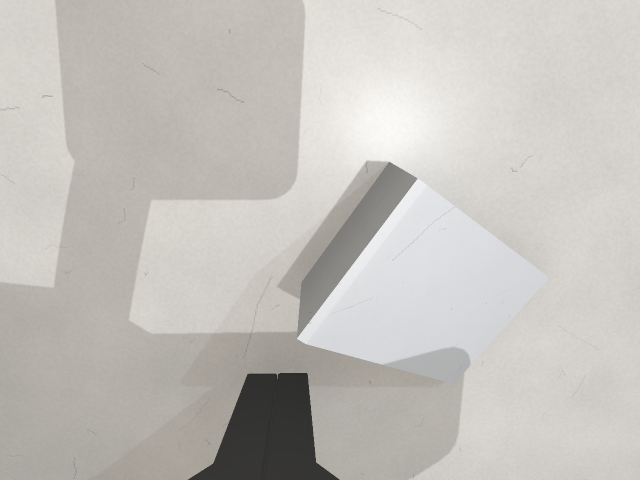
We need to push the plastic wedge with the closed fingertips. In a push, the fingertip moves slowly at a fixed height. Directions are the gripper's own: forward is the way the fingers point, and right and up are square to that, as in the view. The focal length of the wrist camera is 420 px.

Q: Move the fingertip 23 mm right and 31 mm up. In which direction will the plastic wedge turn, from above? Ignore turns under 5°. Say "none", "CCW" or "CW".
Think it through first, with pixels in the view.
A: The push goes from (278, 390) to (372, 274).
In the view, it goes mostly up.
The center of mass is at (410, 278).
The push's line passes left of the center of mass.
Pushing up, left of the center of mass, turns it clockwise.
Answer: CW

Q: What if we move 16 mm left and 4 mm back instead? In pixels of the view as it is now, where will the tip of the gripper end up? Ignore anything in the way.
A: (209, 402)
